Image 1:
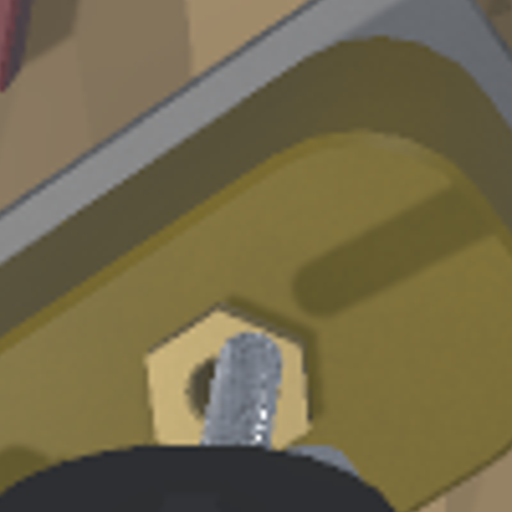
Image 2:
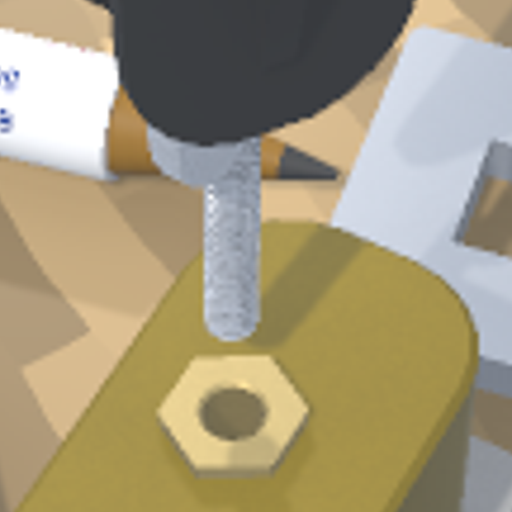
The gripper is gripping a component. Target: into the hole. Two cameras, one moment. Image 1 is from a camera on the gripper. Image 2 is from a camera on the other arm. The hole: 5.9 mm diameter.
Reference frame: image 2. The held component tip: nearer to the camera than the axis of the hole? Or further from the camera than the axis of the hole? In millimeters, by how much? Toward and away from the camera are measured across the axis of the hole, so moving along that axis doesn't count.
further, 5.9 mm
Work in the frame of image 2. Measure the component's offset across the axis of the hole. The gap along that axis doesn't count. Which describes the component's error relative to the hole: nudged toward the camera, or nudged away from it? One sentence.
It's nudged away from the camera.
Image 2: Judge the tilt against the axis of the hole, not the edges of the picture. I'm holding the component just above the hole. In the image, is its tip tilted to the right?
No
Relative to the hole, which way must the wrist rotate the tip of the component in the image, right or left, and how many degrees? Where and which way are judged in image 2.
Right, 2 degrees
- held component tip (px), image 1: (250, 360)
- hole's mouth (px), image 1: (227, 394)
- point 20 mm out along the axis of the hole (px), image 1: (196, 502)
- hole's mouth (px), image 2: (233, 410)
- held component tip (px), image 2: (230, 320)
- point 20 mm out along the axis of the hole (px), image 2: (227, 280)
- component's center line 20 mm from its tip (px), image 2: (232, 178)
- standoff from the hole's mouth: 6.1 mm
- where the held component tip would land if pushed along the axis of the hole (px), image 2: (232, 358)
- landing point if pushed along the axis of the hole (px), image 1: (258, 331)
